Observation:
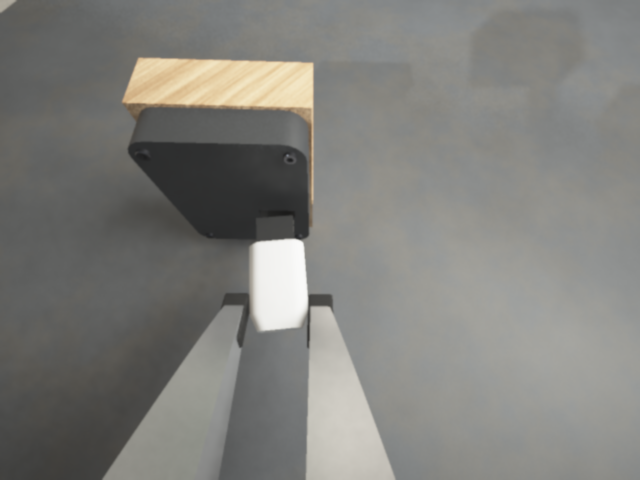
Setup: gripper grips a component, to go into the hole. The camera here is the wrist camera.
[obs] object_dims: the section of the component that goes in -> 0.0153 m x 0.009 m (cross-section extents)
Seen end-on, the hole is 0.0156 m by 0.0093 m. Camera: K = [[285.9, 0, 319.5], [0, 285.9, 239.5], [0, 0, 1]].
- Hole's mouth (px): (277, 215)
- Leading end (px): (275, 221)
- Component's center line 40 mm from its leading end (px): (279, 314)
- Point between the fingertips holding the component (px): (279, 298)
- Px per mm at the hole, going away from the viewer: 1.0
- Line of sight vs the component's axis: 63°
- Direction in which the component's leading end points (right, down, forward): [-0.10, -0.92, 0.38]

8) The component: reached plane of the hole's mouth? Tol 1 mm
No
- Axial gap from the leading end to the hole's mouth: 4.5 mm
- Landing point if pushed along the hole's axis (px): (276, 211)

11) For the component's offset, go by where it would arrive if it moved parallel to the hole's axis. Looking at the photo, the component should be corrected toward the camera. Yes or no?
No

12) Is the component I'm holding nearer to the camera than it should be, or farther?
It's nearer than it should be.

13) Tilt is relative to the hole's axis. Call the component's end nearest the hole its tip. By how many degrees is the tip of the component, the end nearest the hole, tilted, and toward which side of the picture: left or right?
6° to the left

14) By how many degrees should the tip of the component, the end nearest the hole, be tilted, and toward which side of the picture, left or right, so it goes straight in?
6° to the right
